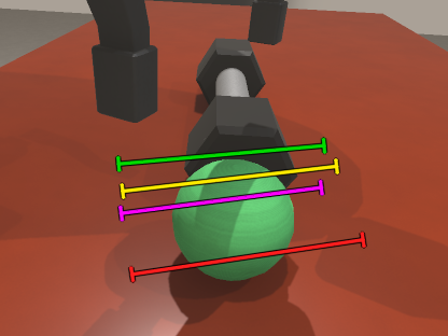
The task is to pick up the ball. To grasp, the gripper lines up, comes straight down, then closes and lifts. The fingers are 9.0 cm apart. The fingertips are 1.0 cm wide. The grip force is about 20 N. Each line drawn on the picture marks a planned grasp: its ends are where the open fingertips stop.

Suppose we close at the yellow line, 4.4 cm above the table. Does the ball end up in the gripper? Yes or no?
No
